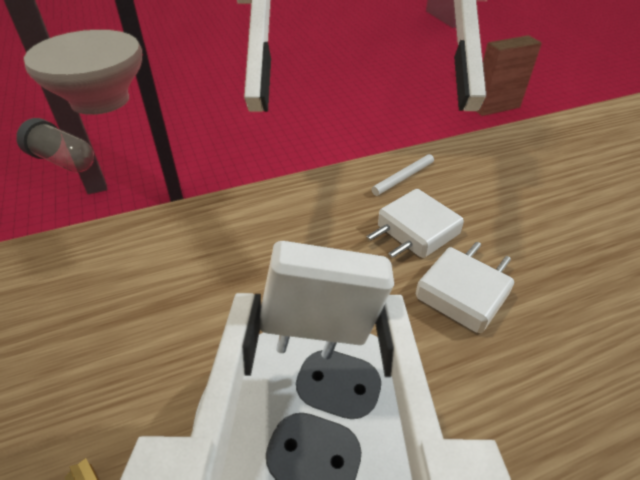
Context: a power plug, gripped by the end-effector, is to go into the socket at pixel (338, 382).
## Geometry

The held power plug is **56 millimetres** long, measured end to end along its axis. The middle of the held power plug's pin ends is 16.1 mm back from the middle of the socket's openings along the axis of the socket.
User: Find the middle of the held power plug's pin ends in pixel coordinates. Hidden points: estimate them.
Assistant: [303, 352]
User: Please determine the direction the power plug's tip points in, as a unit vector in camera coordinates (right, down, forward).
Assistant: [-0.21, 0.71, 0.67]
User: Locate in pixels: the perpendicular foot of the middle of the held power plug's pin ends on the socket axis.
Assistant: [339, 362]
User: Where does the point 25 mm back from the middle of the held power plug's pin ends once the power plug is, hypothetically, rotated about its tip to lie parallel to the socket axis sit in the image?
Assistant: [302, 316]
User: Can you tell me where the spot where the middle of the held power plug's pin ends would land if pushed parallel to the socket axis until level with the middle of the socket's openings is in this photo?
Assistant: [304, 372]
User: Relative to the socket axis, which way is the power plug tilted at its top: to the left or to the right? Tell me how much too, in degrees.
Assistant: 12° right
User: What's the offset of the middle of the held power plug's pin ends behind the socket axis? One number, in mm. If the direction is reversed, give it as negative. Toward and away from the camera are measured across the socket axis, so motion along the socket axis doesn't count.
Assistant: 4.3
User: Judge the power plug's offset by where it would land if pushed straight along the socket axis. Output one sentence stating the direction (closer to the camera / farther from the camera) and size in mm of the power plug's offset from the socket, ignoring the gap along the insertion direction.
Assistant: The power plug is 4.3 mm farther from the camera.
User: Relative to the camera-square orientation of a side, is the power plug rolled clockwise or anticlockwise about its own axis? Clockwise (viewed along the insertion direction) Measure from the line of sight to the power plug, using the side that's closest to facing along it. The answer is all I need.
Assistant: Anticlockwise
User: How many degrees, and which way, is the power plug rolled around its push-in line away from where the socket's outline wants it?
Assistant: 19° counterclockwise.
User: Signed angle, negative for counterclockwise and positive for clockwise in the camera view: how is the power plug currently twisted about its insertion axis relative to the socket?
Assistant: -19°
